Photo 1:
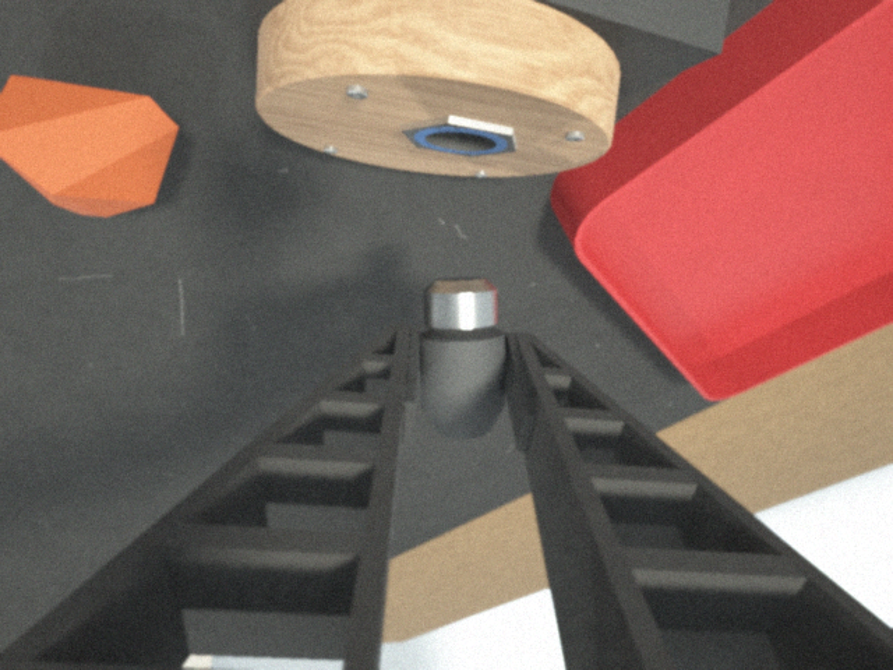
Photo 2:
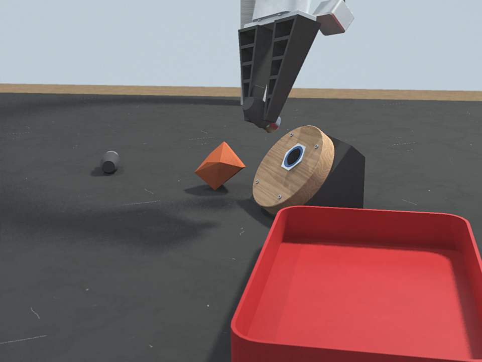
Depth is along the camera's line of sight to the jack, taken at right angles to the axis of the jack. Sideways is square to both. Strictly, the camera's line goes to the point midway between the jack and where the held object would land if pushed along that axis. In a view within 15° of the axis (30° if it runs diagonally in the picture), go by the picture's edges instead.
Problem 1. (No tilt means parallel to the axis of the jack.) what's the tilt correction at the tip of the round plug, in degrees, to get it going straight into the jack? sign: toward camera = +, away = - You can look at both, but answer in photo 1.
-3°

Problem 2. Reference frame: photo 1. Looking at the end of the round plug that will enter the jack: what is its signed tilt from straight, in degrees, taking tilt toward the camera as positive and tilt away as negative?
3°

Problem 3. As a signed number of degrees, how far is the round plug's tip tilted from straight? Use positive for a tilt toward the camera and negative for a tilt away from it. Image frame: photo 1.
+3°

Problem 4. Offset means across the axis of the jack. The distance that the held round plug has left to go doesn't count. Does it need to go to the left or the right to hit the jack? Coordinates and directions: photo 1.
left

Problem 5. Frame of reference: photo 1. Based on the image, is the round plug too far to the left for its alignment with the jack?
No

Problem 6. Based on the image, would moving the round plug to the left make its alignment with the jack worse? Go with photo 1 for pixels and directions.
No

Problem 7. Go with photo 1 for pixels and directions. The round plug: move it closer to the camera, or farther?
Farther

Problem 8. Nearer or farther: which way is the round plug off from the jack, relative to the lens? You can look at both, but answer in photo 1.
Nearer

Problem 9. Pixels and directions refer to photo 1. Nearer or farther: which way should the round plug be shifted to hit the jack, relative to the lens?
Farther

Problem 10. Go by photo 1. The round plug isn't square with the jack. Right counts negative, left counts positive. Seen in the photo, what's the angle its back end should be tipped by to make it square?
7°

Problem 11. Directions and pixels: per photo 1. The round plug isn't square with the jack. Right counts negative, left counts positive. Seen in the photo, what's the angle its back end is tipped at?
-7°

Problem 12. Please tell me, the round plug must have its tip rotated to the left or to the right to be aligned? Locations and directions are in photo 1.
To the right.
